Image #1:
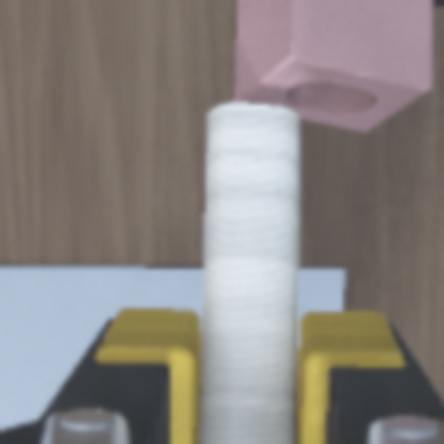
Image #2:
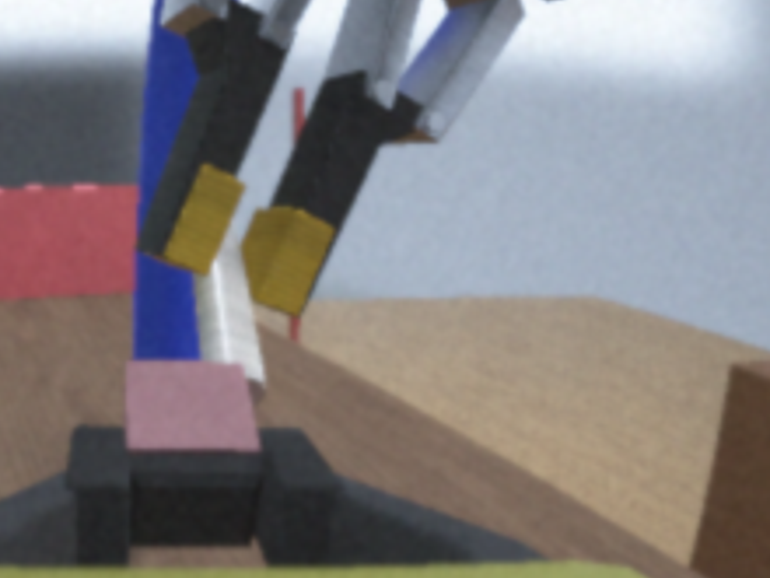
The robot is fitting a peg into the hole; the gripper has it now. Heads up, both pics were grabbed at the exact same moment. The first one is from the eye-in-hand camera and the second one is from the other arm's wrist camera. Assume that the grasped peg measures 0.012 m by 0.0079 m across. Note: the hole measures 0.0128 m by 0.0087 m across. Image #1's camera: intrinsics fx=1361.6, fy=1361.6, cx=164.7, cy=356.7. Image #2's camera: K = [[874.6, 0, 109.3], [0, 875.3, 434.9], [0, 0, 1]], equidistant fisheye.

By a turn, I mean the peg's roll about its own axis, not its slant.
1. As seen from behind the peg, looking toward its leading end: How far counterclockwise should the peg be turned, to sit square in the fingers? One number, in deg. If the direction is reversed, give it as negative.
+9
